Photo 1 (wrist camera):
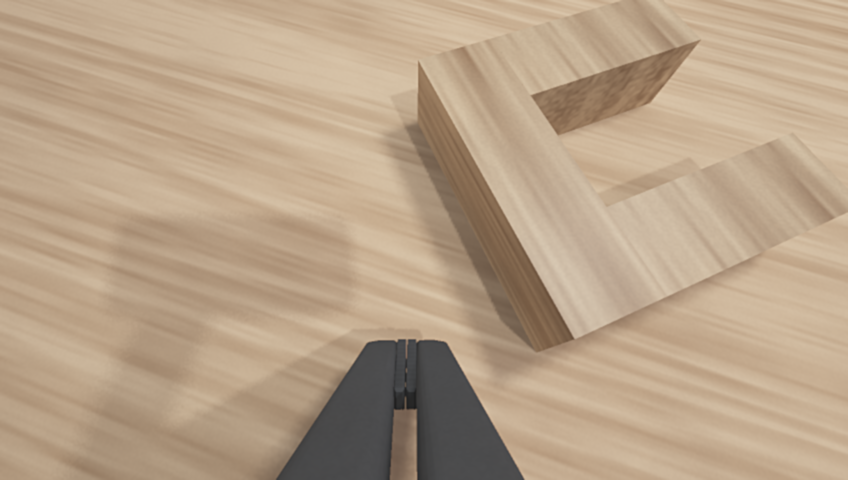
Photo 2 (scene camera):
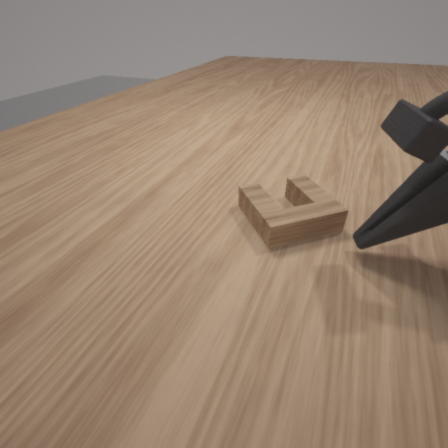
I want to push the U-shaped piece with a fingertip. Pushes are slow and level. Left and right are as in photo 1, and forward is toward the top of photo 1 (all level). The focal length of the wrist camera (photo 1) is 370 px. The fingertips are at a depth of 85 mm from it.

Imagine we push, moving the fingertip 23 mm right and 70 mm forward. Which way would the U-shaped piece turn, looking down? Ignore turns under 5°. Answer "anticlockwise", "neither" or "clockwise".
clockwise
